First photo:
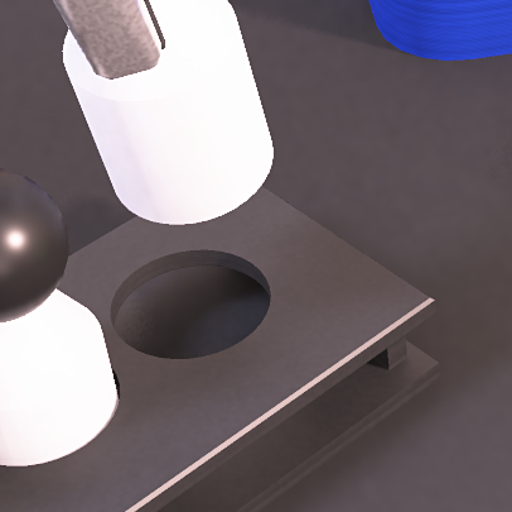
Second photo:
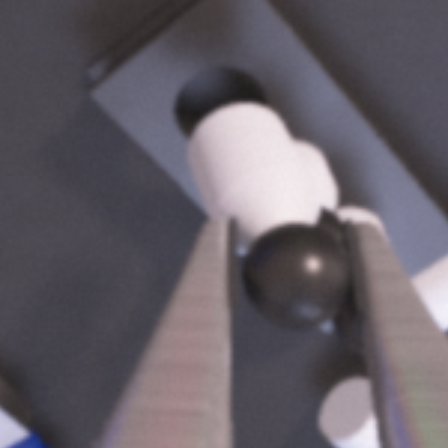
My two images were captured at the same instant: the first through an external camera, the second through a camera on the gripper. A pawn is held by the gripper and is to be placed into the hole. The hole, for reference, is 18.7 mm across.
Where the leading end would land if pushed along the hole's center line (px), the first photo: (218, 302)
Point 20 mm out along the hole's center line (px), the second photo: (233, 160)
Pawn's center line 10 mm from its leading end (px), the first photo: (171, 100)
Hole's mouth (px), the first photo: (190, 302)
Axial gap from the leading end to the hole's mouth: 20.4 mm

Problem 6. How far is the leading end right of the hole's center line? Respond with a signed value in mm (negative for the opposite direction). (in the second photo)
+1.1

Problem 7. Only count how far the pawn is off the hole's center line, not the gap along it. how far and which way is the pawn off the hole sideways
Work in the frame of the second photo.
1.1 mm right
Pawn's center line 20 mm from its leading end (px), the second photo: (269, 216)

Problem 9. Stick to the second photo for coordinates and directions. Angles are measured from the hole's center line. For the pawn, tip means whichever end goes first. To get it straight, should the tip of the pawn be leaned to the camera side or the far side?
Lean it 7.0° to the far side.
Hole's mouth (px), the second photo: (220, 109)
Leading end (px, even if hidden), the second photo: (236, 145)
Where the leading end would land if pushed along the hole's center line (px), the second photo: (222, 94)
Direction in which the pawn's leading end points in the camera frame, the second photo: [-0.18, -0.56, 0.81]

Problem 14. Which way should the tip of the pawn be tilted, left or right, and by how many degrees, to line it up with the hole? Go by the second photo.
Right, 6.4 degrees

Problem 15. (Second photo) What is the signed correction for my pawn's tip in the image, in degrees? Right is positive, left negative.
6.4°
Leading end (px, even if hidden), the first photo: (193, 165)

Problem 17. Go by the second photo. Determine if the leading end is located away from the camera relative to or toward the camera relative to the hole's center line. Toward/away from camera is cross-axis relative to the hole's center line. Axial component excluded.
Toward
